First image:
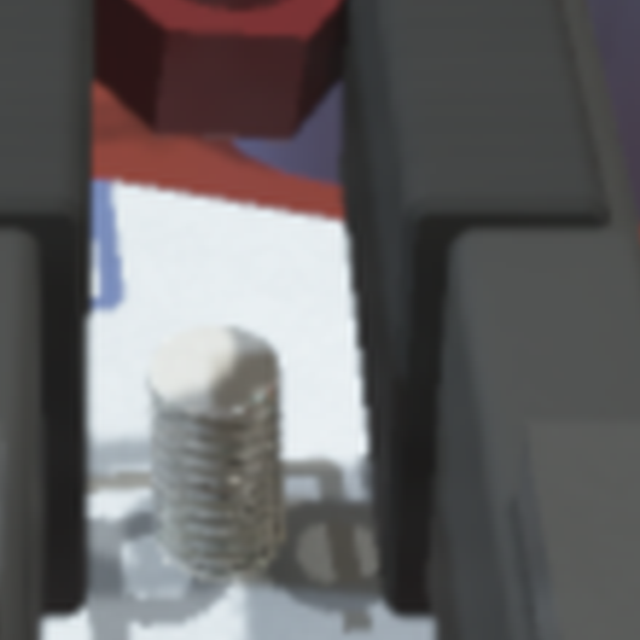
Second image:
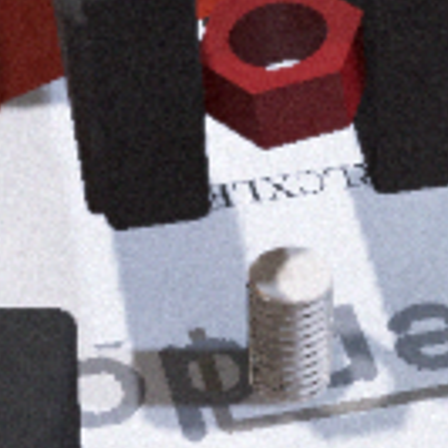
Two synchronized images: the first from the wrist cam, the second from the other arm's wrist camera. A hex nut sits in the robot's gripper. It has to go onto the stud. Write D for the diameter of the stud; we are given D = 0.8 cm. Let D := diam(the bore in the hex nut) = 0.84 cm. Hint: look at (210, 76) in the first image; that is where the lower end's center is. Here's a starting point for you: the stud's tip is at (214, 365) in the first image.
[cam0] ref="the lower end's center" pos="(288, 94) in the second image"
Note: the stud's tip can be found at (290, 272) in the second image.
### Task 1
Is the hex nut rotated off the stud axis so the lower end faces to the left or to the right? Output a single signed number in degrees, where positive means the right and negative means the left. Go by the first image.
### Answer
-8
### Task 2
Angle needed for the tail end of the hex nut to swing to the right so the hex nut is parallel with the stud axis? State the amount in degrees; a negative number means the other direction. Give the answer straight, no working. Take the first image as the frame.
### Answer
-8
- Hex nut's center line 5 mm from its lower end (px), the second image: (280, 50)
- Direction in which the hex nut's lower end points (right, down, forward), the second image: [0.14, 0.70, 0.70]
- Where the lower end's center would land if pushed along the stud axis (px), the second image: (288, 272)
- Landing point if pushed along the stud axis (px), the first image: (217, 365)
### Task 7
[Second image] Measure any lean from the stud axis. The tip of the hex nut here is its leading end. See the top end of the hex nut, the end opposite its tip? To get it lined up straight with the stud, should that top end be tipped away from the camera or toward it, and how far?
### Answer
Away from the camera, 5 degrees.
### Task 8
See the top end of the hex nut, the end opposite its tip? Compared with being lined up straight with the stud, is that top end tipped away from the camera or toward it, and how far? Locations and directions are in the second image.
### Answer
Toward the camera, 5 degrees.
